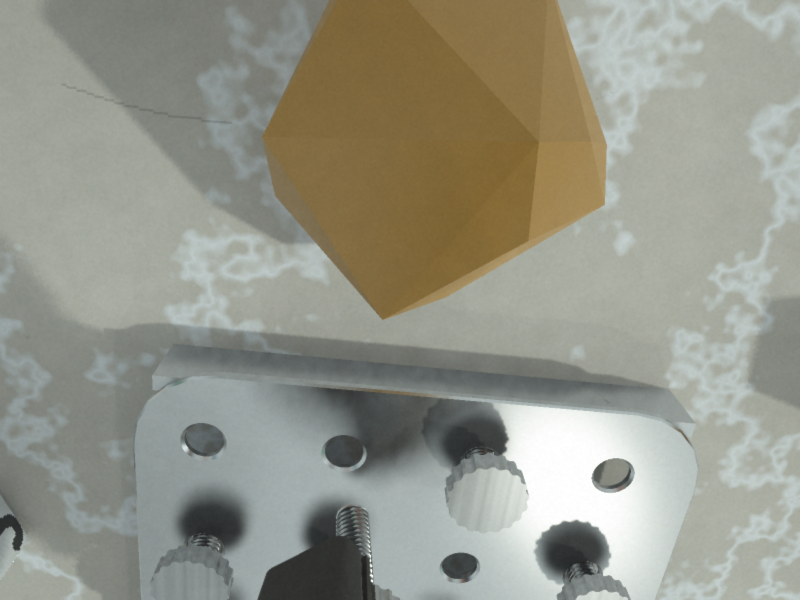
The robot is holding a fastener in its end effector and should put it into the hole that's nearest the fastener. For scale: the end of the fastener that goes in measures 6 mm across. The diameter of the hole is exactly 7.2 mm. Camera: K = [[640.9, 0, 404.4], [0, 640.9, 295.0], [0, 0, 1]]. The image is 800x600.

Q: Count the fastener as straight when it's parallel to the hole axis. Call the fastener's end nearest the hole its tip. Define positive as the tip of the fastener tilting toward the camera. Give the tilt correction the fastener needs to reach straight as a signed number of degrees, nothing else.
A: -4.8
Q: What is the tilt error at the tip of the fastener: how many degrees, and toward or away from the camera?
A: 4.8° toward the camera
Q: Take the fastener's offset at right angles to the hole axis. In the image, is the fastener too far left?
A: No
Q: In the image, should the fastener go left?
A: Yes
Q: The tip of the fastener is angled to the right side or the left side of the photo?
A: It is angled to the left side.
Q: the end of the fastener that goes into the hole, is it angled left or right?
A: left
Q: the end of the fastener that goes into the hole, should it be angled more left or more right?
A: right
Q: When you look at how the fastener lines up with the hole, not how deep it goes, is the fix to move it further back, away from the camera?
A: No
